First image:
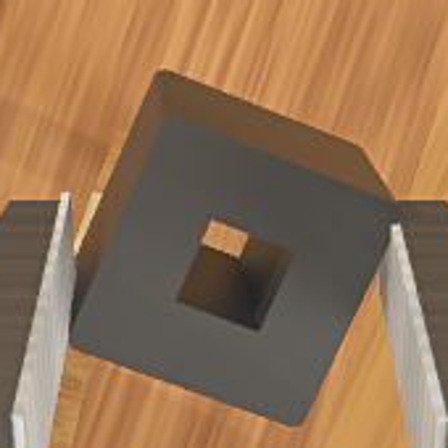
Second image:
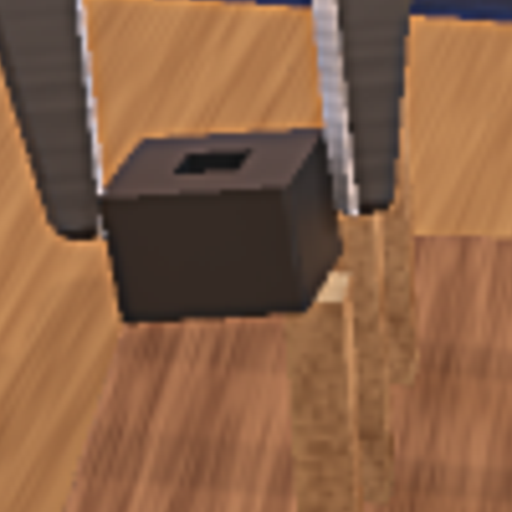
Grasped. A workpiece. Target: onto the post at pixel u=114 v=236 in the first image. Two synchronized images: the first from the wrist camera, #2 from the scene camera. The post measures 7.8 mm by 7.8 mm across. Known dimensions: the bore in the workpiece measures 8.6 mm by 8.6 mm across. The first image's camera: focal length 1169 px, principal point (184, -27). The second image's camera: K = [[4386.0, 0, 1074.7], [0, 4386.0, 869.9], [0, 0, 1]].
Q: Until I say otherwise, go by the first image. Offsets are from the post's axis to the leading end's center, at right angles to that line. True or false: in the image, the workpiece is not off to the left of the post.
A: True
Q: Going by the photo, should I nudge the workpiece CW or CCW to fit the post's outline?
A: Nudge it 4° CCW.
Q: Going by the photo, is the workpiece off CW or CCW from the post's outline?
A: It's off 4° CW.
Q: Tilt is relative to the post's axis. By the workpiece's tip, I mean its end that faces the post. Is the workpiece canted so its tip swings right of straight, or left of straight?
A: Left
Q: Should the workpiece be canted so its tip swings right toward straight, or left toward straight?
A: Right
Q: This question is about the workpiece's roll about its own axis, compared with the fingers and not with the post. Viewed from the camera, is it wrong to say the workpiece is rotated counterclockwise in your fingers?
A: Yes
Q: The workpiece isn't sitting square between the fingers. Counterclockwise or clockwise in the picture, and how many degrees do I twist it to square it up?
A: Counterclockwise, 24°
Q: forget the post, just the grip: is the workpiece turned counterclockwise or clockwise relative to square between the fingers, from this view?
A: clockwise
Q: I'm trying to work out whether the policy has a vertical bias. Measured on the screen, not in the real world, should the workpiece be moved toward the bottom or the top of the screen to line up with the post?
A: Bottom
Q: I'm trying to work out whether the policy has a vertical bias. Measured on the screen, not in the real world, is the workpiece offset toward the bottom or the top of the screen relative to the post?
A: Top
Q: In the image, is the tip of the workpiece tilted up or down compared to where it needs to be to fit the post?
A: up
